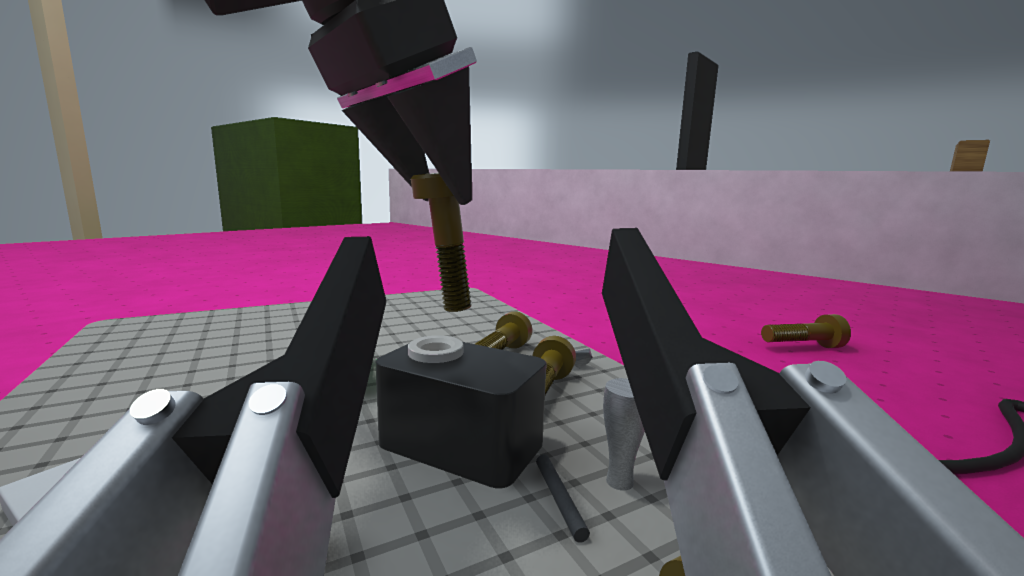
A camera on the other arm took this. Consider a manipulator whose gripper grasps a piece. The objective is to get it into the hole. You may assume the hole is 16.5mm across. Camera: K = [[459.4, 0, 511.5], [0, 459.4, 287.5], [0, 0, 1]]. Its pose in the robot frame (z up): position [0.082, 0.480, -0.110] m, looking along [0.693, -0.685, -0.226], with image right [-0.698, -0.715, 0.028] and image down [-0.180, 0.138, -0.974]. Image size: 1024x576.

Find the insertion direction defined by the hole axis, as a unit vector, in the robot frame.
[0.00, 0.00, -1.00]
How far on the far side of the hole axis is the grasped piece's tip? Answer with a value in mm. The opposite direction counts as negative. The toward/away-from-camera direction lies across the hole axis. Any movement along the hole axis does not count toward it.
9
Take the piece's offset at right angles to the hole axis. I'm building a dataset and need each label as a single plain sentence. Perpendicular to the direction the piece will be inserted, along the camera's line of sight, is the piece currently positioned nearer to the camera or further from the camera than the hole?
It is positioned further from the camera.
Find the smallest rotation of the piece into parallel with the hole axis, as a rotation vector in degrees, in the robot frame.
[7, -3, 0]
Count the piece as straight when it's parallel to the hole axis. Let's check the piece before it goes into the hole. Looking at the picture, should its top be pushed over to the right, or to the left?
Right
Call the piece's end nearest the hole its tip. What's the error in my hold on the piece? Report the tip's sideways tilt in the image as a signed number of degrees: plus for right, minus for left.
7°
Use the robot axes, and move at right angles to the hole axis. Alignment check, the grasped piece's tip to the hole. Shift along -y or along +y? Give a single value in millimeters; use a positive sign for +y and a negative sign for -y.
15
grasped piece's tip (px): [457, 307]
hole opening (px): [435, 344]
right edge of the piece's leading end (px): [470, 305]
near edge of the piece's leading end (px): [458, 311]
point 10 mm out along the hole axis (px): [435, 326]
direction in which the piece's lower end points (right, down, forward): [0.09, 0.96, 0.27]
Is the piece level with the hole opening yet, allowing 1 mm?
no
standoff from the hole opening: 18 mm
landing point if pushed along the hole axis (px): [457, 338]
